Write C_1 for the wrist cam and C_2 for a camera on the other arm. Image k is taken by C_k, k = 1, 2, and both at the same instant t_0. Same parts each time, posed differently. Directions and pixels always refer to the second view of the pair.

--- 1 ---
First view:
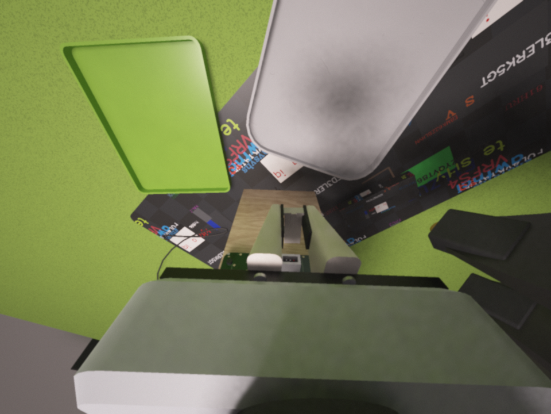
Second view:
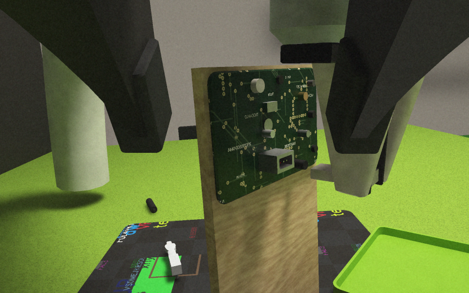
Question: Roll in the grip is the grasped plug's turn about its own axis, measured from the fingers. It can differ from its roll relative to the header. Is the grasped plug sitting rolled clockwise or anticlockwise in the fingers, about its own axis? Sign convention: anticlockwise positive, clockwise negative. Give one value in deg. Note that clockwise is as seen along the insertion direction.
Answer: 0
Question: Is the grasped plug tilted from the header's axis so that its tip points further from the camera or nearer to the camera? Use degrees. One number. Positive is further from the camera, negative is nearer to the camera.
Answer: -3
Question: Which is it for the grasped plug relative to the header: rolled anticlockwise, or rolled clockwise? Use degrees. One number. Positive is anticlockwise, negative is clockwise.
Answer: 0
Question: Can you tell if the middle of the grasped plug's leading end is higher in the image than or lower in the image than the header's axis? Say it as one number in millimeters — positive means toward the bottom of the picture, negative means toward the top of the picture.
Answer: 2
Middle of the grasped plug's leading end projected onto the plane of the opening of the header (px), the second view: [286, 166]

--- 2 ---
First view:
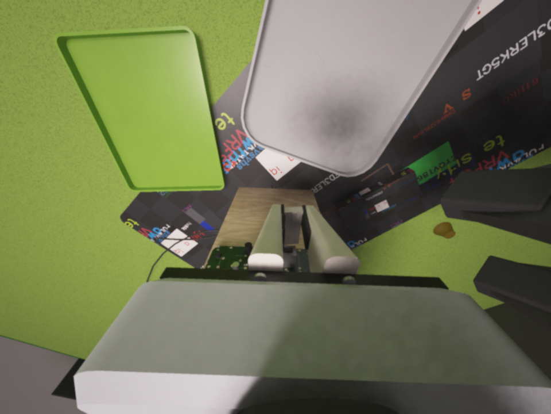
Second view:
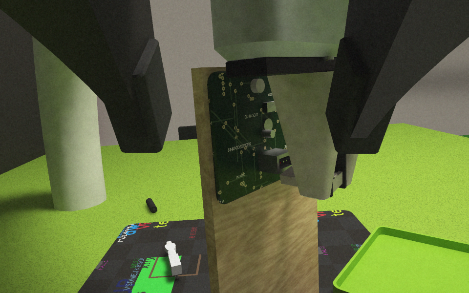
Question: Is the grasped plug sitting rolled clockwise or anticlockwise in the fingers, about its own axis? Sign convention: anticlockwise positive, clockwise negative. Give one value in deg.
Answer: 10
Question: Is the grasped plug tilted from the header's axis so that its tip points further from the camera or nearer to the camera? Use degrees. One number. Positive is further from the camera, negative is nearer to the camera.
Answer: 0
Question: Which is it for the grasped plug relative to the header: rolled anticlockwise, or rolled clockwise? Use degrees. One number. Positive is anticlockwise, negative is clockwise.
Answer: 10
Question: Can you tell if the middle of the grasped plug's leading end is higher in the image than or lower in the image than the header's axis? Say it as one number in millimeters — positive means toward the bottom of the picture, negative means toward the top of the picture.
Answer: 7
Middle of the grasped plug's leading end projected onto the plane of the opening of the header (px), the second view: [282, 174]

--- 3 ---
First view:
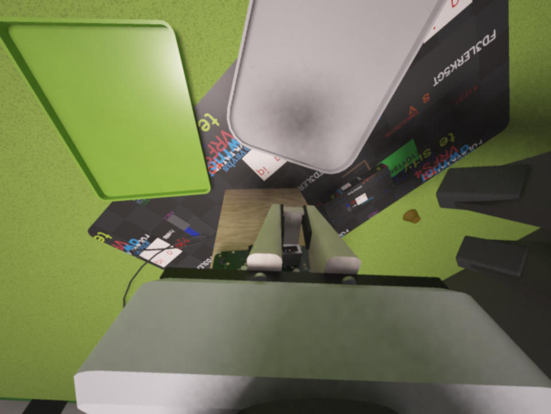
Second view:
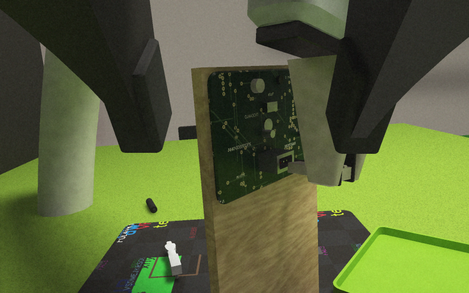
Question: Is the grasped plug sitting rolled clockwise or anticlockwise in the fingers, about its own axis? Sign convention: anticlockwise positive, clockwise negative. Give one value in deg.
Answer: 0
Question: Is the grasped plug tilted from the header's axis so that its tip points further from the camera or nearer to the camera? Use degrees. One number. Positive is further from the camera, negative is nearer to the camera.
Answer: -1
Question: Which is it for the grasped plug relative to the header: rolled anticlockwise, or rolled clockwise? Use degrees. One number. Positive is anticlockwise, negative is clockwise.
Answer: -9
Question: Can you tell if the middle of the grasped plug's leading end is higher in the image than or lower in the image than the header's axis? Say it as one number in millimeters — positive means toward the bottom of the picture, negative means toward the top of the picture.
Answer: 2
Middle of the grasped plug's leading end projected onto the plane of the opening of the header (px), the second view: [285, 165]

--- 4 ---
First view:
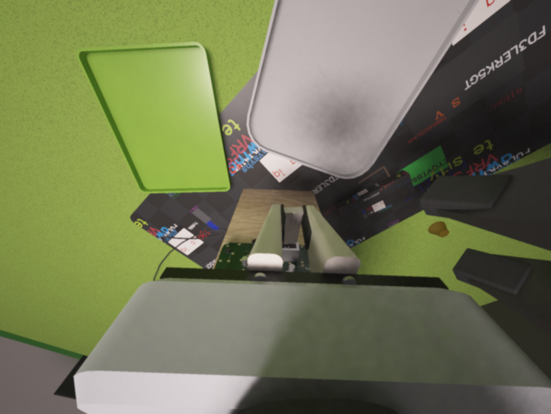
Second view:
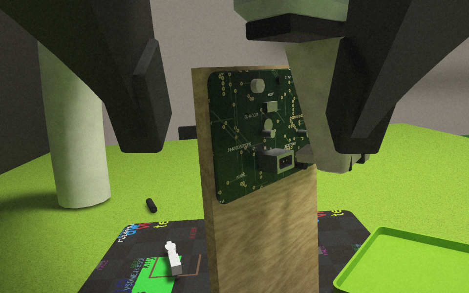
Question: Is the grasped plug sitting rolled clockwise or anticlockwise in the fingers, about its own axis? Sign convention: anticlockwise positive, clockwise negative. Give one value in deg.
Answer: 13
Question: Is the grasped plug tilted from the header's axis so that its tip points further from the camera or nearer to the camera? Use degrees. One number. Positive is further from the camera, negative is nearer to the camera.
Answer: 3
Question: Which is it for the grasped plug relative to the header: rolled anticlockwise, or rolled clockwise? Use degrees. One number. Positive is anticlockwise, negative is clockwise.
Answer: 13
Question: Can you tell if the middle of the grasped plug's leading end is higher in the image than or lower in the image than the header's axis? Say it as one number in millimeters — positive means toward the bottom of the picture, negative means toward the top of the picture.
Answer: -6
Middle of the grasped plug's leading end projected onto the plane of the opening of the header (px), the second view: [286, 151]
